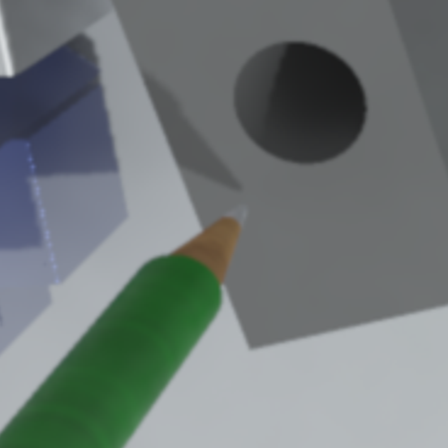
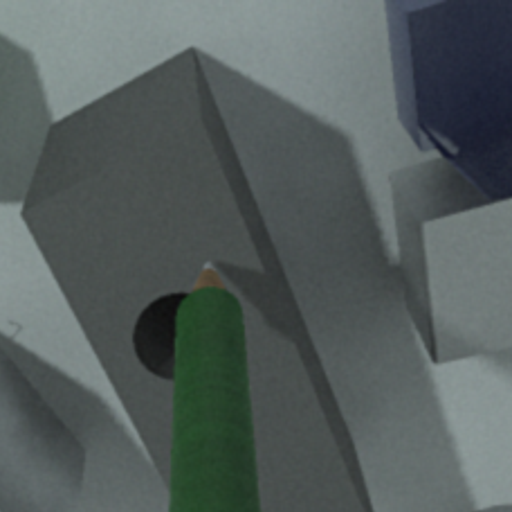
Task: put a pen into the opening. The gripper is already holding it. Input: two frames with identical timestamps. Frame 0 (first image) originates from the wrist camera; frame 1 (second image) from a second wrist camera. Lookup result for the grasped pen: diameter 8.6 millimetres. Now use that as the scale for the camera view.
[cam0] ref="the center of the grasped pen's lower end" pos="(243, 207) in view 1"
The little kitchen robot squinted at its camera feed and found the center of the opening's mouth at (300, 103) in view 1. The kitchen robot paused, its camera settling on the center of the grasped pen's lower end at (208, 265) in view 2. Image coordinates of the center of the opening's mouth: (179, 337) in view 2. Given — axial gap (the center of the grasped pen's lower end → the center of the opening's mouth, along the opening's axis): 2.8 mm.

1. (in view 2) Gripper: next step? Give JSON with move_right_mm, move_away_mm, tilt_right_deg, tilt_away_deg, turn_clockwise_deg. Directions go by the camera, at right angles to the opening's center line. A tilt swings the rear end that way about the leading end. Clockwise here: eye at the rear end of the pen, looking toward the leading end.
{"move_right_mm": -4.9, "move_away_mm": 11.9, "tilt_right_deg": 1, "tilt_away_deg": 1, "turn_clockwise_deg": 0}

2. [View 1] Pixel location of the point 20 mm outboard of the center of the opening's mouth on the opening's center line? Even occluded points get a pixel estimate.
(237, 172)

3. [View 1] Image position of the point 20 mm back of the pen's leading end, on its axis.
(178, 292)

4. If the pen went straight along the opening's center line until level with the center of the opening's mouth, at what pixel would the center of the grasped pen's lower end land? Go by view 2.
(207, 258)

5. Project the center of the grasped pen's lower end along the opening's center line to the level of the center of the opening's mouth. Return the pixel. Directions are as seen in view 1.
(252, 197)
